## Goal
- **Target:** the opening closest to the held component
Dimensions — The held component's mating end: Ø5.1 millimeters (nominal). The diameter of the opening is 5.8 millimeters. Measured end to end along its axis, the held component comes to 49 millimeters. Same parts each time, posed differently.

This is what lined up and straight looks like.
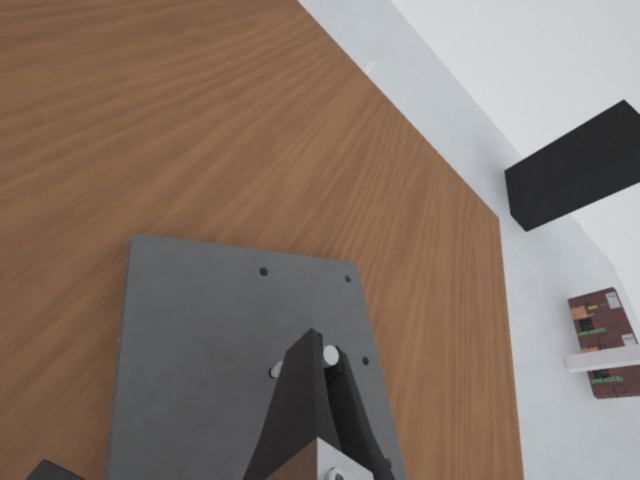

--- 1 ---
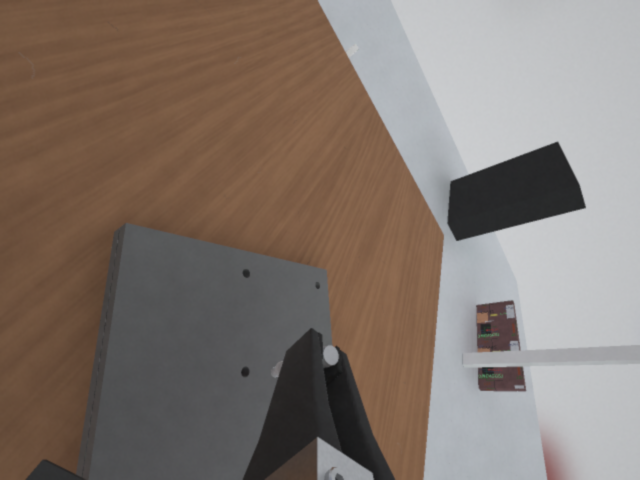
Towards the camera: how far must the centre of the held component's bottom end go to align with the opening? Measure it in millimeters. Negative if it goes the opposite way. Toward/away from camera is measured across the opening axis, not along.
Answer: 1.5

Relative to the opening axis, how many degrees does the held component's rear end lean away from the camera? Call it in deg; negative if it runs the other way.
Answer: -13
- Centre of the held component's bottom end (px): (274, 372)
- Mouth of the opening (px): (245, 372)
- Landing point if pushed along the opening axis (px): (247, 372)

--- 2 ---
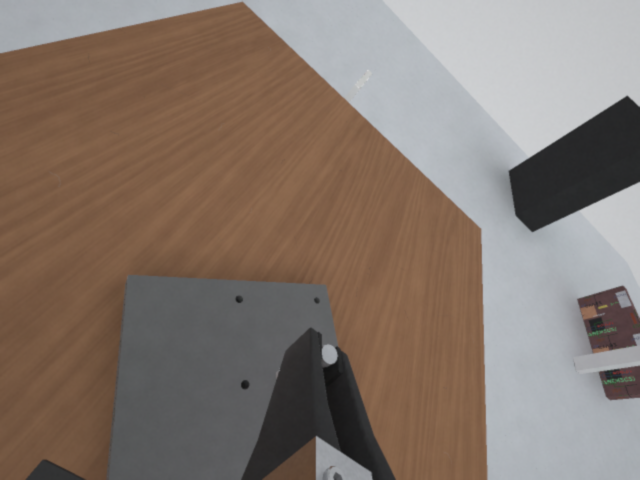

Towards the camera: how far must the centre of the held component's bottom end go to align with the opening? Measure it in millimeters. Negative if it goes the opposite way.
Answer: -1.4

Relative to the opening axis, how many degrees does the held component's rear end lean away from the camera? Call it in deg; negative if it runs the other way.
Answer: -2
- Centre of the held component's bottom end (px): (280, 375)
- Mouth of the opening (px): (245, 384)
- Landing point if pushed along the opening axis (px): (243, 387)

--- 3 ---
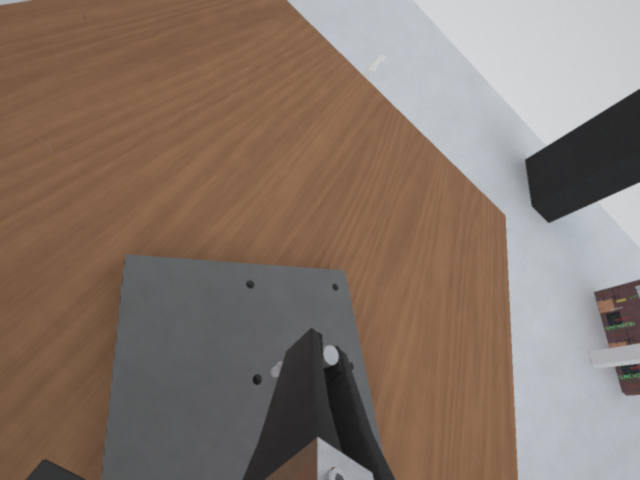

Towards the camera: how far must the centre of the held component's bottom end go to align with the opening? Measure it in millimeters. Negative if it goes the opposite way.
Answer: 1.1

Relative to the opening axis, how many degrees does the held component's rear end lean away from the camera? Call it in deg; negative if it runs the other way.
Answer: 4
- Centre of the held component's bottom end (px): (274, 372)
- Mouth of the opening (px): (257, 379)
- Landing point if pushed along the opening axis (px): (258, 377)

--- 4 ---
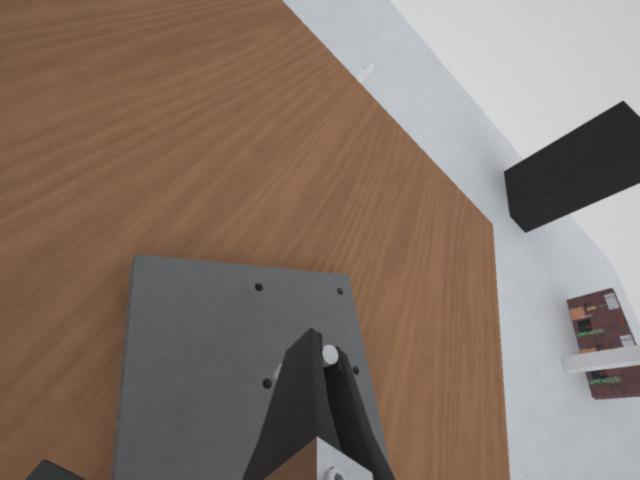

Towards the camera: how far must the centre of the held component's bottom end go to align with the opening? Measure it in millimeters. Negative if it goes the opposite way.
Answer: -2.3

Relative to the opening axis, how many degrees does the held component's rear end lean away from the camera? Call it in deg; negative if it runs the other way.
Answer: -2
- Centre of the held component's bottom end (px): (277, 374)
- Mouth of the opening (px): (267, 383)
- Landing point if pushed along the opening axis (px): (262, 378)

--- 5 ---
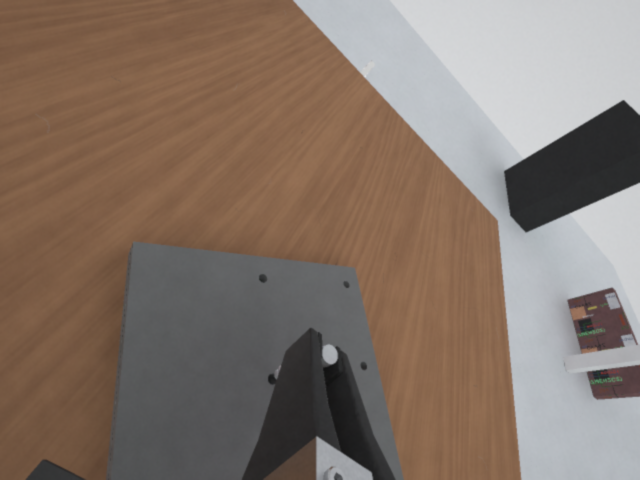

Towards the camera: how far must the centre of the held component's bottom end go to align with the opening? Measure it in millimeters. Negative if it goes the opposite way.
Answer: 0.8

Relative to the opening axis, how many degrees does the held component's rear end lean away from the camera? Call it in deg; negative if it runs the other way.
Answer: -3
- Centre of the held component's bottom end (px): (278, 374)
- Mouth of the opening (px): (272, 378)
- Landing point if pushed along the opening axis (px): (273, 376)

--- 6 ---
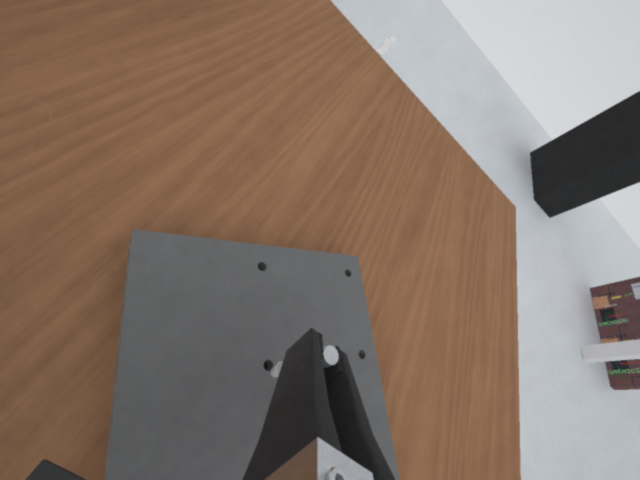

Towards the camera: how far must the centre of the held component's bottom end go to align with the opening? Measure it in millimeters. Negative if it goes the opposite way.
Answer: -0.3

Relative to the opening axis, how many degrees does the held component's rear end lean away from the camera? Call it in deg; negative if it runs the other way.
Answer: 3
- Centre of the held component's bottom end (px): (274, 372)
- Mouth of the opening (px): (268, 365)
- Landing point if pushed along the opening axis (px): (268, 373)

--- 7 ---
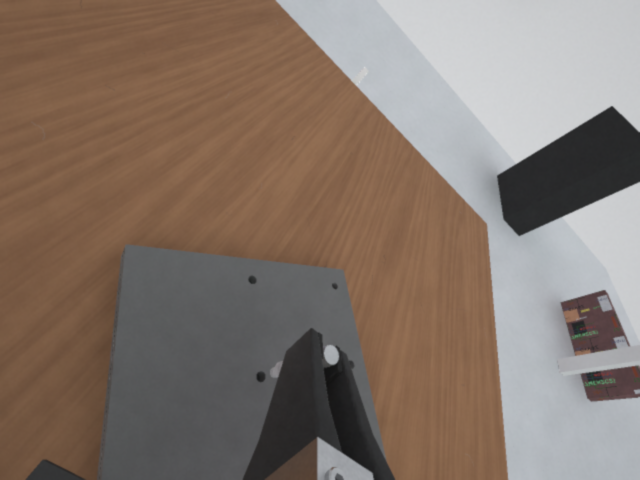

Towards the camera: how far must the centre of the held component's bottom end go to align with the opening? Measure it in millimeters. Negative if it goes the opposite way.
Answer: 0.2

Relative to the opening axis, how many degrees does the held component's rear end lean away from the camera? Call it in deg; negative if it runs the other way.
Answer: 0
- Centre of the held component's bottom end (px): (274, 372)
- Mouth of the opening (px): (261, 376)
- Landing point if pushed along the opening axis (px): (261, 376)
